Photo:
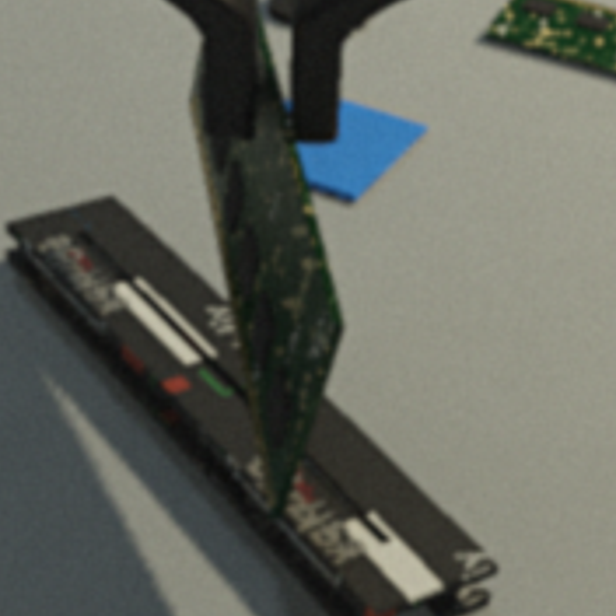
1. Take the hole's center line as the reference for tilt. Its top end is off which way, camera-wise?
Toward the camera.
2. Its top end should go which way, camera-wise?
Away from the camera.
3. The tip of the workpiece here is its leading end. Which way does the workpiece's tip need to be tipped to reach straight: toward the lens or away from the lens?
Toward the lens, by 10.1°.
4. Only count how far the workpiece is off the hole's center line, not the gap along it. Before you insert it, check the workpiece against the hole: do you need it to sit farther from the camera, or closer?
Closer
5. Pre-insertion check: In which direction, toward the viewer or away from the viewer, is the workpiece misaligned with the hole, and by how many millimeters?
Away from the viewer, 3 mm
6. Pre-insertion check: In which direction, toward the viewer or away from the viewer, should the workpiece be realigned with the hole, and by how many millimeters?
Toward the viewer, 3 mm
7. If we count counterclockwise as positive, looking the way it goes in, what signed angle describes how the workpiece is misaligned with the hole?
-22.9°
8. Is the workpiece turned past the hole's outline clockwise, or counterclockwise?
clockwise
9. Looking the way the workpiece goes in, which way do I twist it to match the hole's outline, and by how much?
Counterclockwise, 22.9°
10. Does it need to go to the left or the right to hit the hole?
left
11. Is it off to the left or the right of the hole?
right
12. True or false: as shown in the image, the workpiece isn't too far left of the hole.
True
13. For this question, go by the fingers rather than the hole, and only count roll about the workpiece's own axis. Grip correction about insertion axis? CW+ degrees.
+12.1°
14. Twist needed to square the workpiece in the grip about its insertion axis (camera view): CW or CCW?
CW
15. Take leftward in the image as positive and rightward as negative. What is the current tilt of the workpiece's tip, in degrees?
6.3°
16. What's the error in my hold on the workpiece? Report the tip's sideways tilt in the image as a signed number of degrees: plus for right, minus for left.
-6.3°
